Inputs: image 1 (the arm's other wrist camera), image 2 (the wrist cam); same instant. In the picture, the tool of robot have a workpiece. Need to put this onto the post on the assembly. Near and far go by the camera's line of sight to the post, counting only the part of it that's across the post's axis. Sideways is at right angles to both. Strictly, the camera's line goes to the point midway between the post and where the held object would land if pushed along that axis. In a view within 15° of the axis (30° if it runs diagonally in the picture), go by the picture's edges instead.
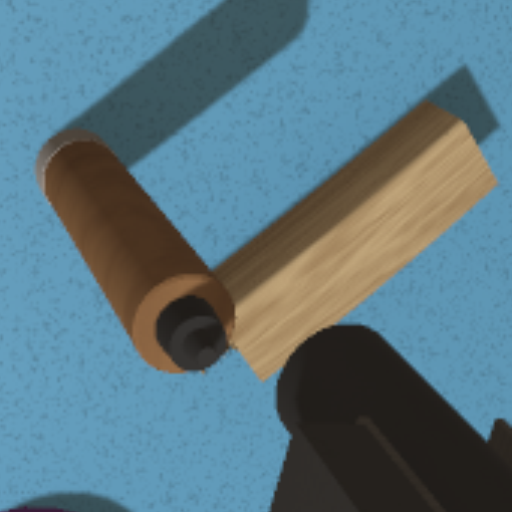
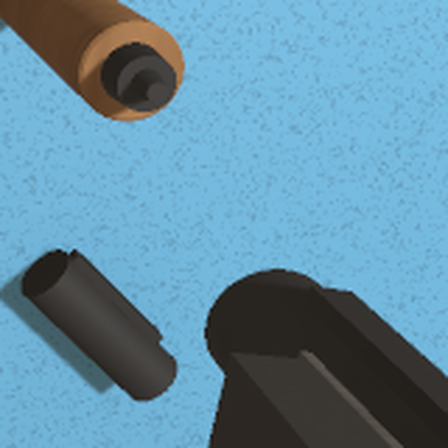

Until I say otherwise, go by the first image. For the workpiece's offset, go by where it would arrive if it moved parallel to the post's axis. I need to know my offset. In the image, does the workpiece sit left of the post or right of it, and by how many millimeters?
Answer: Right of it, 12 mm
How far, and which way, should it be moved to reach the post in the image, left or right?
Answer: 12 mm left
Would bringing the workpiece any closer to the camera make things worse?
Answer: Yes
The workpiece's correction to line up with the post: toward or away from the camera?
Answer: Away
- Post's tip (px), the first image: x=207, y=357
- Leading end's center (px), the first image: x=334, y=383
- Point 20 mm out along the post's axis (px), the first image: x=247, y=416
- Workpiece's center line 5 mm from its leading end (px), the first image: x=350, y=401
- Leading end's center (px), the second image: x=268, y=325
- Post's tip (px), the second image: x=157, y=92
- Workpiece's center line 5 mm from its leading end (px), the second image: x=286, y=345
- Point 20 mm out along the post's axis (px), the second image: x=206, y=130
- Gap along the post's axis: 45 mm
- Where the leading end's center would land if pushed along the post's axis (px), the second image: x=145, y=194
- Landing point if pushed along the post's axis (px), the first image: x=222, y=251
